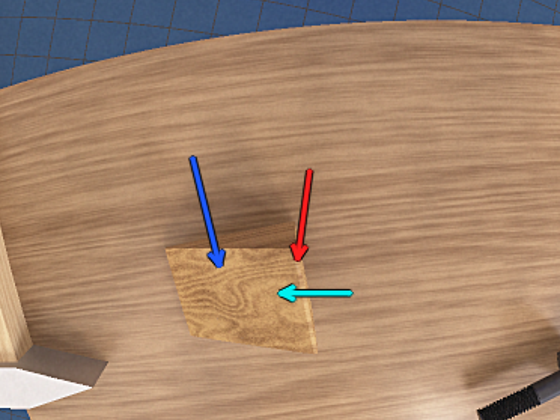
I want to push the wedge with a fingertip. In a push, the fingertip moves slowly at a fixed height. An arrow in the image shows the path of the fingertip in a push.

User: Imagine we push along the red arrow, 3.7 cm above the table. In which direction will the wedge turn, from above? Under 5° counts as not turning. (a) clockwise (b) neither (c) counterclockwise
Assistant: a
